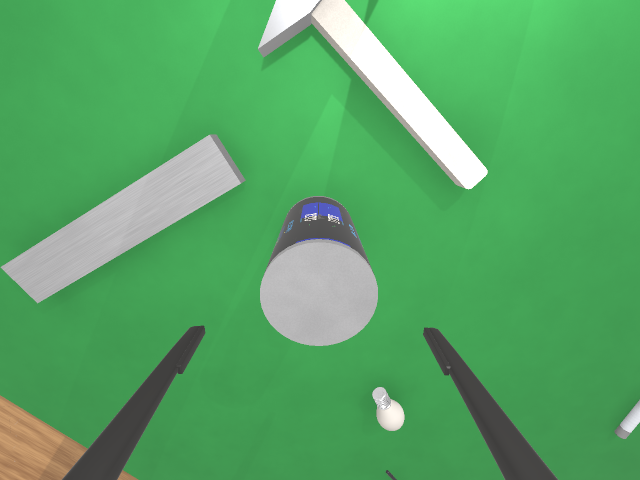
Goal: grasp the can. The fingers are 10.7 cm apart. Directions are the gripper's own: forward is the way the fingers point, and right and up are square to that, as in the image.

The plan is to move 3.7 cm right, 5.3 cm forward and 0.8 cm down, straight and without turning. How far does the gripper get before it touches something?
About 4.3 cm

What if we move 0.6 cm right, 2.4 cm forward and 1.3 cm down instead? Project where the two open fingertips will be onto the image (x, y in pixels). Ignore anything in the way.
(233, 322) and (416, 323)

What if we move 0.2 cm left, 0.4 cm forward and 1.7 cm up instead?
(199, 294) and (420, 296)
